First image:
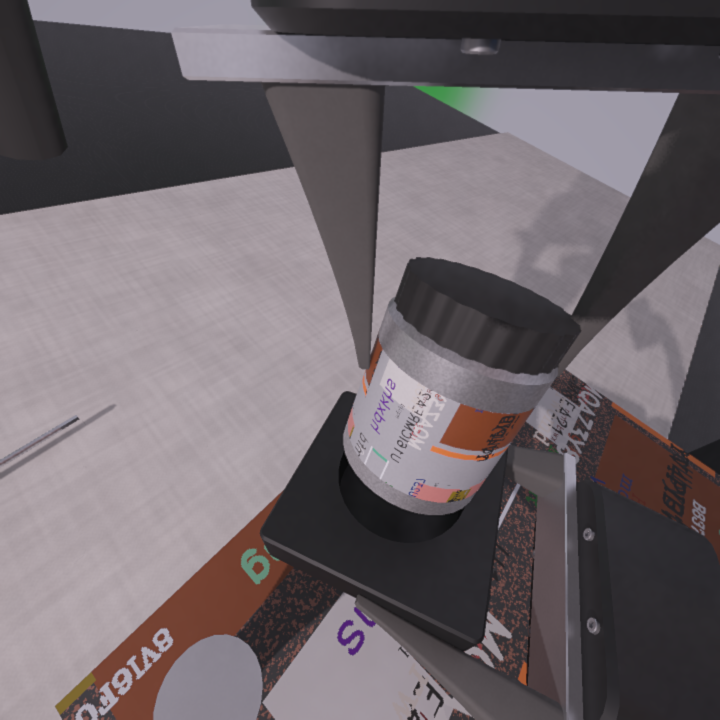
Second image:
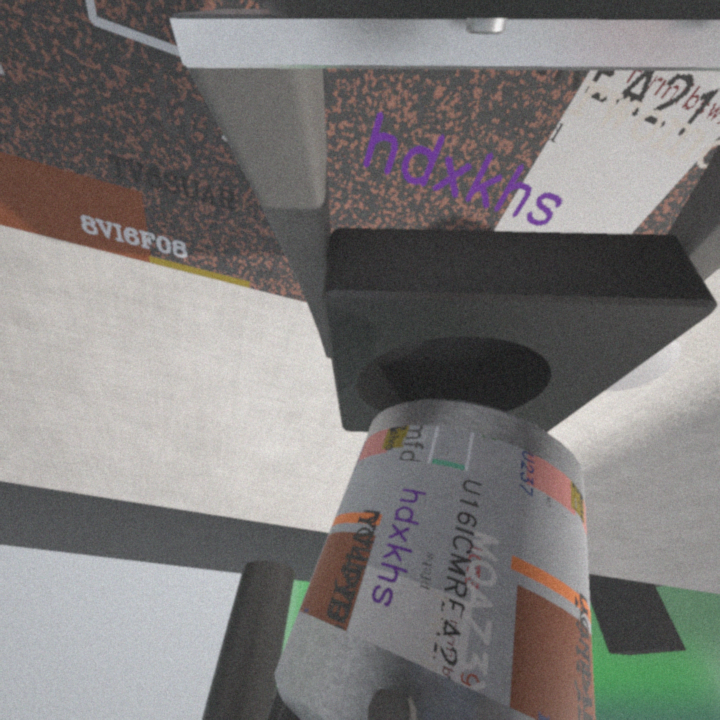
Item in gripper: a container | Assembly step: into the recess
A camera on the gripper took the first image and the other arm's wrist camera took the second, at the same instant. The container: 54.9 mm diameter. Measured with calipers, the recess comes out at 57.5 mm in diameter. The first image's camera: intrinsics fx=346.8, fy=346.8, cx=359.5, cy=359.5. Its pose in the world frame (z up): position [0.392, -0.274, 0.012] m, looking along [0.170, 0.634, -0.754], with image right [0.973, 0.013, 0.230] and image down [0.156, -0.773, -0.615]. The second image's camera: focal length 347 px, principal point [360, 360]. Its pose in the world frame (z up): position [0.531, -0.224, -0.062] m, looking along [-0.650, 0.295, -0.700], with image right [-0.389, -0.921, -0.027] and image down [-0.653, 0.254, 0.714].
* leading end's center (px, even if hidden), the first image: [408, 455]
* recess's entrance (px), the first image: [402, 473]
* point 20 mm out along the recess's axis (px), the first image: [407, 449]
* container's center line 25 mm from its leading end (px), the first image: [432, 407]
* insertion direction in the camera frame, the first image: [-0.02, 0.72, 0.70]
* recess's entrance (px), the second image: [448, 388]
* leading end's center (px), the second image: [465, 456]
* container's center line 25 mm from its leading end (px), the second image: [448, 551]
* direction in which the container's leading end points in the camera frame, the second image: [0.34, -0.72, 0.60]
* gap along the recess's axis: 21.1 mm
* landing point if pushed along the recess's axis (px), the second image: [457, 387]
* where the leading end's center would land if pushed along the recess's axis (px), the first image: [403, 480]
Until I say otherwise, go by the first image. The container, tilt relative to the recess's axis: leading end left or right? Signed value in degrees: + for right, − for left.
-11
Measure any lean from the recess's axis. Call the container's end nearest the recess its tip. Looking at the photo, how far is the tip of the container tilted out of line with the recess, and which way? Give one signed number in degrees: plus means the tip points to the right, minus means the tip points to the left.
-11°
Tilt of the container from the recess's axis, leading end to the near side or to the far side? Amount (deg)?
near side, 17°
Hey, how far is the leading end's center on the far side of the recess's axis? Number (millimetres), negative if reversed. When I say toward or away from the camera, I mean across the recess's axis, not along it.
-2.8
